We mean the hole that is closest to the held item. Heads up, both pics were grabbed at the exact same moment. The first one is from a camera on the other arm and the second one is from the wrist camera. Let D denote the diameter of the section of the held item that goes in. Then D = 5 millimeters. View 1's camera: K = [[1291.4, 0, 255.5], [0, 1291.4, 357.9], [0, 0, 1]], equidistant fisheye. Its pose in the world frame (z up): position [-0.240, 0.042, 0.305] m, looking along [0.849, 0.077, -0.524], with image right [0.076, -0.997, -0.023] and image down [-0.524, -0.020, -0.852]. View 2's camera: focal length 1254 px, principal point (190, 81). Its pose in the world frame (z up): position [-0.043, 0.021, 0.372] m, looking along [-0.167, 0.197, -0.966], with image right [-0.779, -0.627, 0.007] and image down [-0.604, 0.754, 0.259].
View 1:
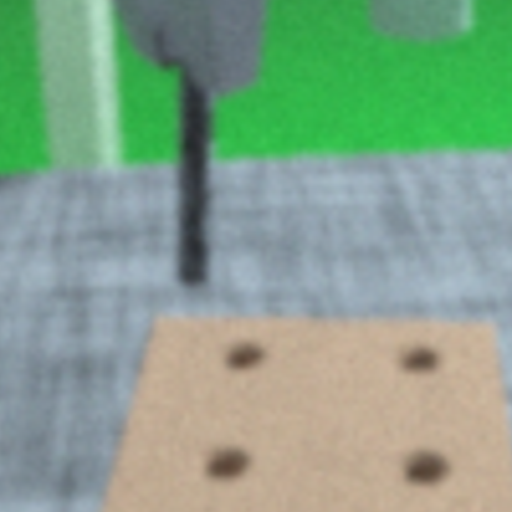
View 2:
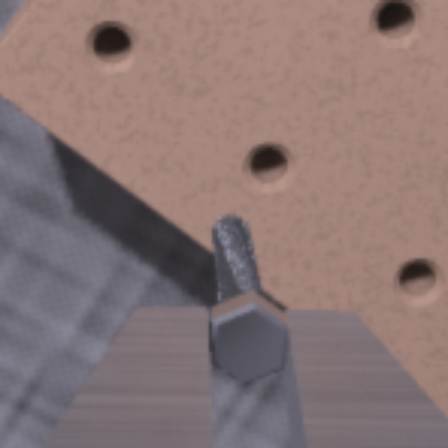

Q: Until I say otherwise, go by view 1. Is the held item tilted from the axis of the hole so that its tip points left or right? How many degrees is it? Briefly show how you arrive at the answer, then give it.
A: Tip at (193, 280)
20 mm back along its center line: (195, 143)
If it were straight, that would be at (186, 144)
The difference has a component of 9.4 px right
At about 7.7 px/mm, that's 9.4 / 7.7 = 1.2 mm
Its rear end leans asin(1.2 / 20) = 3° that way, so its tip points left
Answer: left, 3°
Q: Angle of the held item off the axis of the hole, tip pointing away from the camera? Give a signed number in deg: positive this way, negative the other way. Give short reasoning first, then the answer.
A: Tip at (193, 280)
20 mm back along its center line: (195, 143)
If it were straight, that would be at (186, 144)
The difference has a component of 1.4 px farther from the camera
At about 2.86 px/mm, that's 1.4 / 2.86 = 0.5 mm
Its rear end leans asin(0.5 / 20) = 1° that way, so its tip points closer to the camera
Answer: -1
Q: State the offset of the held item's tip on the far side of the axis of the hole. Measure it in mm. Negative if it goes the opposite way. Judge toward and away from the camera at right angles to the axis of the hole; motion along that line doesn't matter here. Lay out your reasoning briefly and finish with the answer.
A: View 1: tip at (193, 280), hole at (224, 462)
View 2: tip at (230, 232), hole at (269, 168)
Let g be the gap along the axis, d the offset away from view 1's camera, and s the offset to the right in view 1
s ≈ -3.1 mm
In view 1 it looks 25.1 mm out along the axis: 0.81 g + 0.59 d + 0.01 s = 25.1
In view 2 it looks 7.1 mm out along the axis: 0.33 g - 0.65 d - 0.69 s = 7.1
Solving: g = 26.7 mm, d = 5.9 mm
Answer: 5.9
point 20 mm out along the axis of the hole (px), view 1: (219, 343)
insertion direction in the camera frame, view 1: [0.02, 0.85, 0.52]
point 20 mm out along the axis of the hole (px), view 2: (279, 216)
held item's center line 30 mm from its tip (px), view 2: (245, 322)
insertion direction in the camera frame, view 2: [-0.01, -0.26, 0.97]
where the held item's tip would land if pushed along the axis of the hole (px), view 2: (224, 165)
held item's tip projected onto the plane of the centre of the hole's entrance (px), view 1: (201, 440)
